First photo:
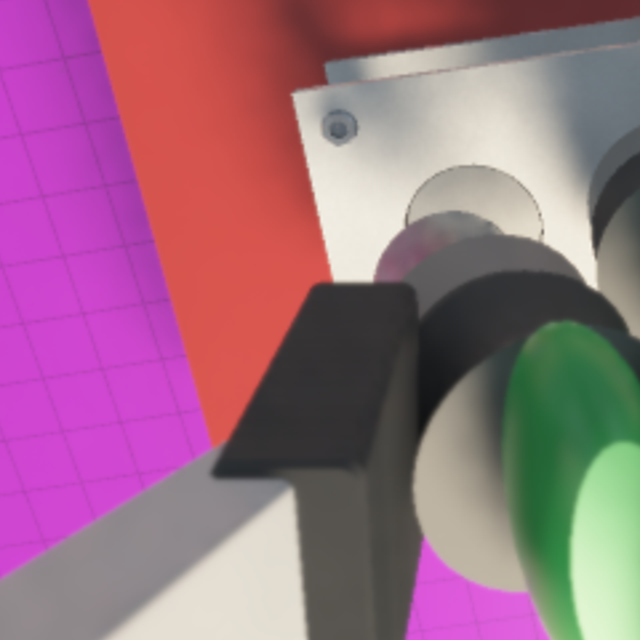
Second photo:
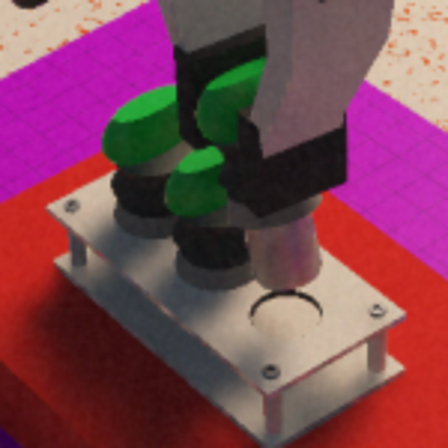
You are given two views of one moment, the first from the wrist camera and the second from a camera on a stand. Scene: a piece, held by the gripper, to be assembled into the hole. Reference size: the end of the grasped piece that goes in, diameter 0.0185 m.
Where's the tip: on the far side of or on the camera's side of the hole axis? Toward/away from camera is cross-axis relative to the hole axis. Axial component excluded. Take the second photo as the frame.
Camera's side
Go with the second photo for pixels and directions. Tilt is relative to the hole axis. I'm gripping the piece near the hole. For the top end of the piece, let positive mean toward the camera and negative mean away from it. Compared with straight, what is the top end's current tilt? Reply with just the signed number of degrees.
-16
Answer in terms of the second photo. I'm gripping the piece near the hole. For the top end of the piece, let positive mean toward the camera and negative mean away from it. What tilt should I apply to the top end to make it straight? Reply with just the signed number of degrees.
16
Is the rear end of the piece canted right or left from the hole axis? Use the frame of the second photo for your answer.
Left
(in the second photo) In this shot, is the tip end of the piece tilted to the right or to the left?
It's tilted to the right.
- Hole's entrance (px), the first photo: (473, 231)
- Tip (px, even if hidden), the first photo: (443, 275)
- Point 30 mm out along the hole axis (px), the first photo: (455, 328)
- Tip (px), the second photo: (289, 277)
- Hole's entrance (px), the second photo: (285, 314)
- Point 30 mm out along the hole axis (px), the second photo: (282, 228)
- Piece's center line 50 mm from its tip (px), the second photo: (250, 101)
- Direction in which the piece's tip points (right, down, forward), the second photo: [0.23, 0.83, 0.50]
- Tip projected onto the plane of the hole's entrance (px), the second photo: (291, 320)
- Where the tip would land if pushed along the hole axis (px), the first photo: (453, 231)
